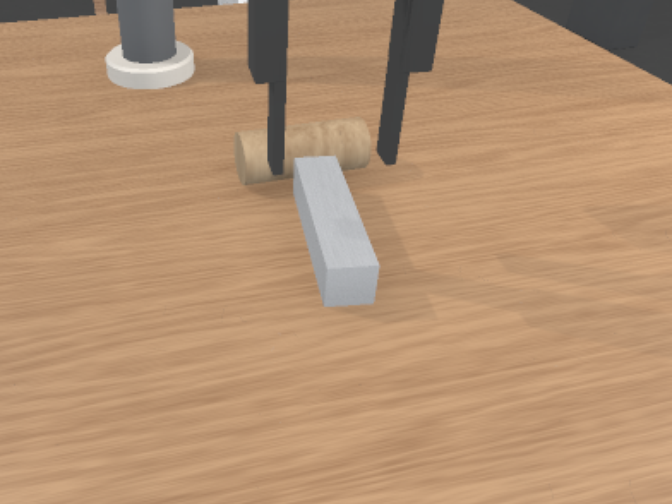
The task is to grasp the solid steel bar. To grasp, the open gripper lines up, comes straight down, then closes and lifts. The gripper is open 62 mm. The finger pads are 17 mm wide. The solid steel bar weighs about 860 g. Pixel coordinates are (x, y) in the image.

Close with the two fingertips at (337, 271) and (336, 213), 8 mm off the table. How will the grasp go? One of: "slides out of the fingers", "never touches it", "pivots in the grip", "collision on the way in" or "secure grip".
collision on the way in
